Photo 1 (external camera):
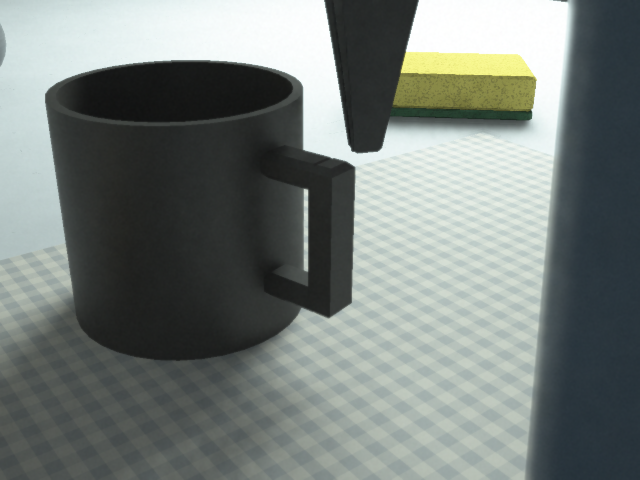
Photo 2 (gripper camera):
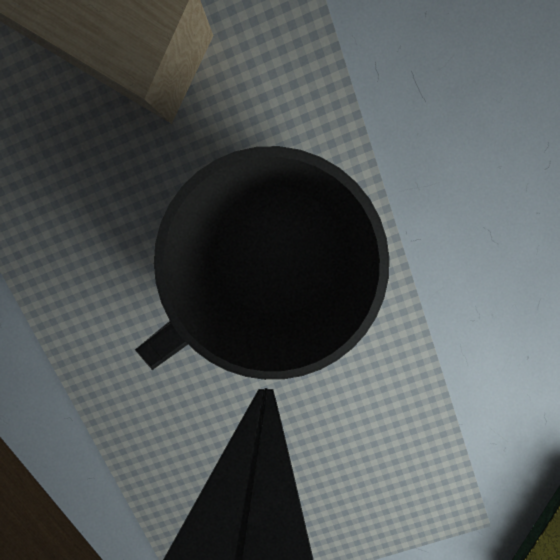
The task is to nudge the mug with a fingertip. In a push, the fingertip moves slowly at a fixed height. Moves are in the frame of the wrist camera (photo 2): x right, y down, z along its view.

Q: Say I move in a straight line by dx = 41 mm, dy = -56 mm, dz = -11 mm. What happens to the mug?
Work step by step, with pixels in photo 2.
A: The push goes from [266, 397] to [355, 283].
In photo 2, it goes mostly up.
The center of mass is at [266, 263]. Projected to the push's height, it's at [263, 269].
The push's line passes right of the center of mass.
Pushing up, right of the center of mass, turns it counterclockwise.
Answer: It slides, and turns counterclockwise by about 40° (seen from above).

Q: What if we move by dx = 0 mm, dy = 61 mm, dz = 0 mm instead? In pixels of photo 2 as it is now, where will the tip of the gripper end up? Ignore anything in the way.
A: [266, 521]

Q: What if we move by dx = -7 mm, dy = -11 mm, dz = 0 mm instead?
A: [251, 375]

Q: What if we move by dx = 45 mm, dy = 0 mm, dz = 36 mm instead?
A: [341, 374]
